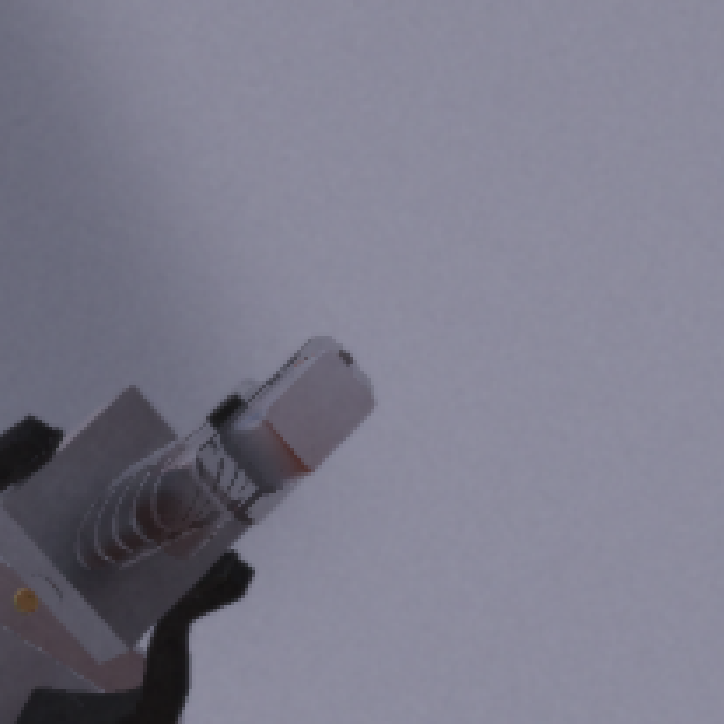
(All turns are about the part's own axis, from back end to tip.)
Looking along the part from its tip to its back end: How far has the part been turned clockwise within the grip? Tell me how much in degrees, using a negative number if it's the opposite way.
16
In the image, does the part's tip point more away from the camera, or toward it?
Toward
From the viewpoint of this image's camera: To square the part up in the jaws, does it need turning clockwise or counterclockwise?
Counterclockwise
